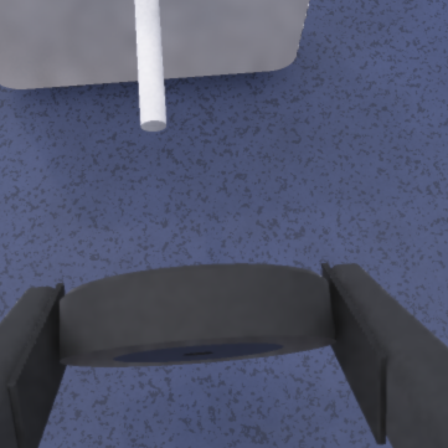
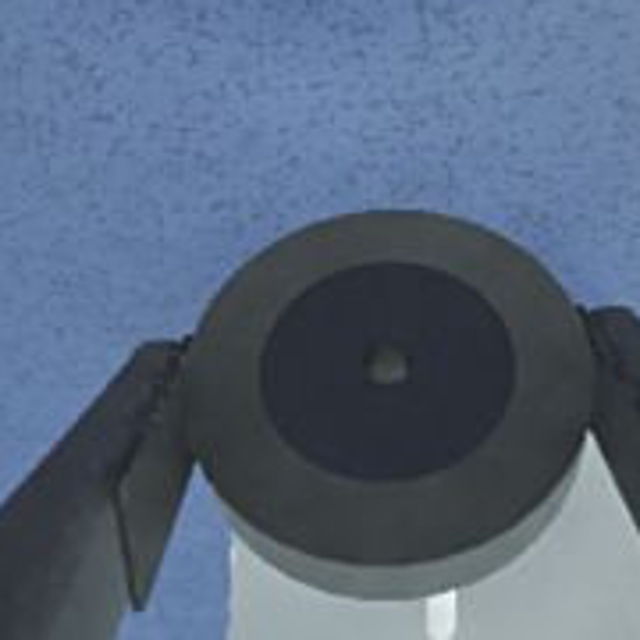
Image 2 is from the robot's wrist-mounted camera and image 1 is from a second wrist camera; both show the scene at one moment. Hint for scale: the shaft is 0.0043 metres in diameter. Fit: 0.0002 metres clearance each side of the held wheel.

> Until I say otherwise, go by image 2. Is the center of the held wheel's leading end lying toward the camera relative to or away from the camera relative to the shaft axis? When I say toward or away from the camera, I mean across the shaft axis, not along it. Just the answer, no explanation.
away

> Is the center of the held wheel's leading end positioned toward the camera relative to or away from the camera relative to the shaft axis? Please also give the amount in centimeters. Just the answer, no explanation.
0.23 cm away

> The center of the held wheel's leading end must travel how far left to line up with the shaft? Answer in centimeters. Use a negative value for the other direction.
-0.48

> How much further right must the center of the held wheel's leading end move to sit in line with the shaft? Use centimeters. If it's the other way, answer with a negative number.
+0.48
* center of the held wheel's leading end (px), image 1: (194, 292)
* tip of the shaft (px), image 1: (153, 126)
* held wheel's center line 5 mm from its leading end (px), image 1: (196, 325)
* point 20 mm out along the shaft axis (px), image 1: (160, 242)
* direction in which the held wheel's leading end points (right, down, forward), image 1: [-0.07, -0.95, 0.32]
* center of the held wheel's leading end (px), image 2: (391, 408)
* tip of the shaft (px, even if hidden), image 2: (439, 532)
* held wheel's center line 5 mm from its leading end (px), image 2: (388, 384)
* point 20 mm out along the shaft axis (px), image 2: (437, 459)
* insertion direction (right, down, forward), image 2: [0.05, 0.66, 0.75]
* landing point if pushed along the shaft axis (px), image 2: (401, 516)
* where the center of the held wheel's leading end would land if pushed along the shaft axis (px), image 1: (182, 130)

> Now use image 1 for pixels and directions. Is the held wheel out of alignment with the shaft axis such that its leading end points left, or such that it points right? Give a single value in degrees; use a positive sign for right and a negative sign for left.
0
